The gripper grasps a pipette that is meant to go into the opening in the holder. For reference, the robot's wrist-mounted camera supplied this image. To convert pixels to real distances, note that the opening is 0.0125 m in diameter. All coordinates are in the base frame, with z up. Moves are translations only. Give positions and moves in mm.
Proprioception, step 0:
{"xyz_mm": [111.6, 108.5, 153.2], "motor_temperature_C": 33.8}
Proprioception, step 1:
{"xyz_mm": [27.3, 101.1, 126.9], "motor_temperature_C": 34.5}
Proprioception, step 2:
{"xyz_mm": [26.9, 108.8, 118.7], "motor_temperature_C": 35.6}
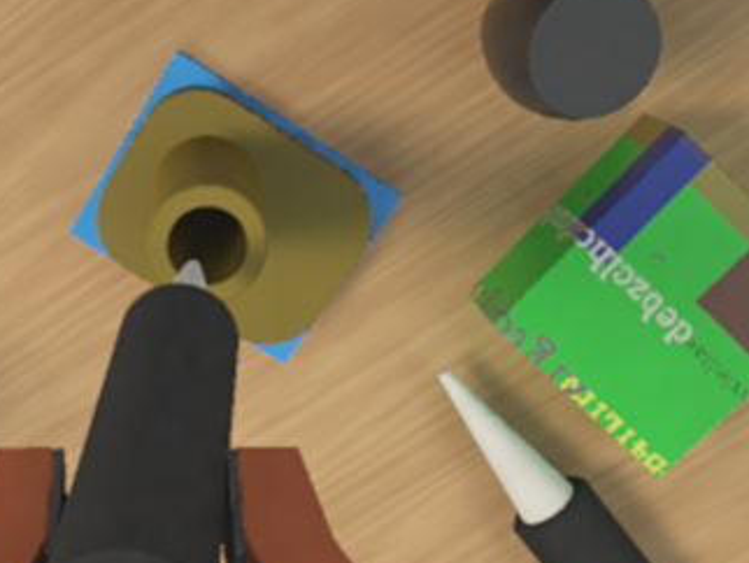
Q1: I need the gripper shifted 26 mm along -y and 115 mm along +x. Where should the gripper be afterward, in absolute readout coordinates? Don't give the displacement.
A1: [141.9, 82.8, 118.7]
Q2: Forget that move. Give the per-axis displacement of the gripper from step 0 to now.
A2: [-84.7, 0.3, -34.5]
